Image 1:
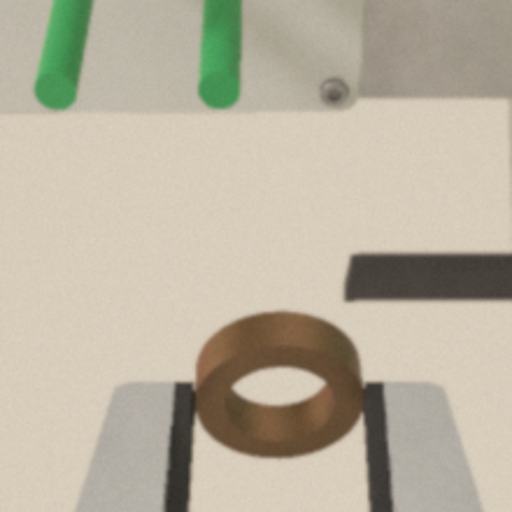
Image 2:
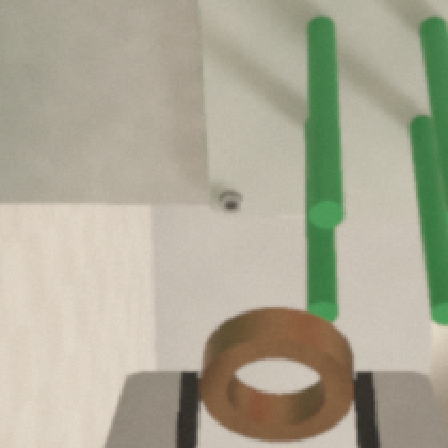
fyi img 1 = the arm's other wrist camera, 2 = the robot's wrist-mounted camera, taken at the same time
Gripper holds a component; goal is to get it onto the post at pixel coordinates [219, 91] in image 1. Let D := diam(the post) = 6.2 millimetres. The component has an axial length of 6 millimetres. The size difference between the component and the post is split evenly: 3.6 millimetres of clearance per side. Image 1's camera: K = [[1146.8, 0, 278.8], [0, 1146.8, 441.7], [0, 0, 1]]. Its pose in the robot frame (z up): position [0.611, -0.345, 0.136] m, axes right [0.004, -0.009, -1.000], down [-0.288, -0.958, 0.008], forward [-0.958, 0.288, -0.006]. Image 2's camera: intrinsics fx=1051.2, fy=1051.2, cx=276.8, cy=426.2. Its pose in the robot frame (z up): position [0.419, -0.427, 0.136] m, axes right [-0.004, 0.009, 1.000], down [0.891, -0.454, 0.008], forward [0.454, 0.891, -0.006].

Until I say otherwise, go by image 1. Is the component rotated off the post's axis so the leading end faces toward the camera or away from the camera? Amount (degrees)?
0 deg

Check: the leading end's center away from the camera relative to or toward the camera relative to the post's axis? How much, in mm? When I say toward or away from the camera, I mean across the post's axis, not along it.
Away, 10.5 mm

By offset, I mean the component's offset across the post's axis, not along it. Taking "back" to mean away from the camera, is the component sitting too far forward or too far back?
too far back

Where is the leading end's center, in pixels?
(278, 369)

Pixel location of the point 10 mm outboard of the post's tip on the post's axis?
(217, 132)

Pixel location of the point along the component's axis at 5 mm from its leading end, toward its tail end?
(279, 398)

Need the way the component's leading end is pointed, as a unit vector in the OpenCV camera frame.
[-0.04, -0.77, 0.64]

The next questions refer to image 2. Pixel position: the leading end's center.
(278, 360)

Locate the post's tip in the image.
(327, 215)

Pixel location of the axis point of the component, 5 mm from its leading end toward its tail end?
(276, 387)

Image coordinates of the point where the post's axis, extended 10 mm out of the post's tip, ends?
(328, 253)

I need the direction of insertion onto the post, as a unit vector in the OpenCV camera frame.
[0.01, -0.77, 0.64]

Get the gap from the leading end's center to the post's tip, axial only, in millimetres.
44.7 mm

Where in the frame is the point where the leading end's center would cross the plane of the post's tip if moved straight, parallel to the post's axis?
(280, 162)

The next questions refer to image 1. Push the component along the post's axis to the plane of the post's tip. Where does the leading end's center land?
(275, 153)
